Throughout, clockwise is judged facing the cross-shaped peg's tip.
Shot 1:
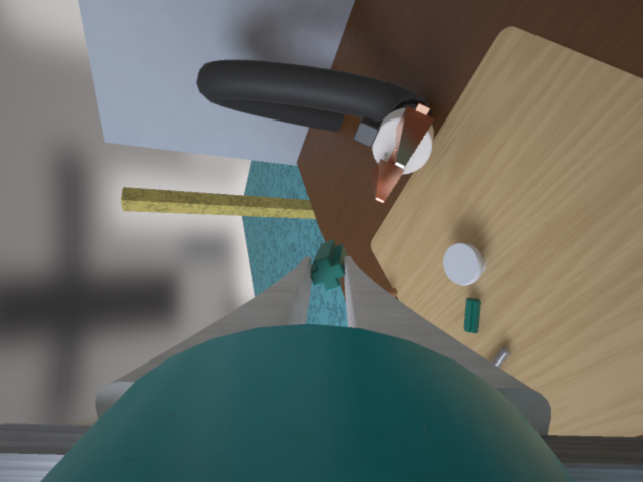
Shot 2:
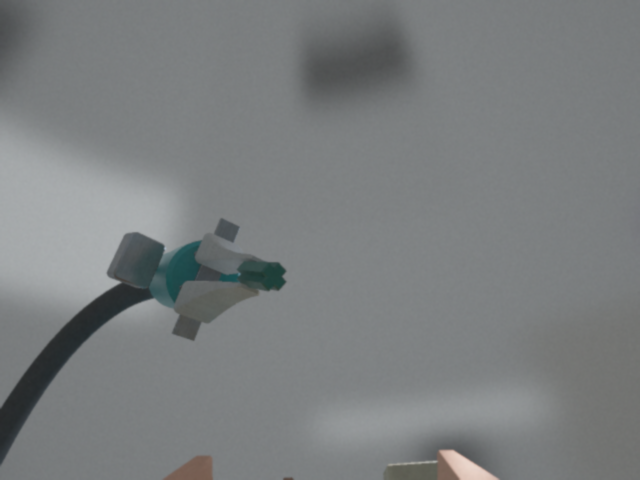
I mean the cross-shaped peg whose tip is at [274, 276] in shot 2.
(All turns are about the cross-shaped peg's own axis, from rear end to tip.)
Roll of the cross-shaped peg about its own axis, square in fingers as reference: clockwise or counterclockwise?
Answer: Clockwise
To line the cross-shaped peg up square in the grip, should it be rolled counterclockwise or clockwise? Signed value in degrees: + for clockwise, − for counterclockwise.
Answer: -22
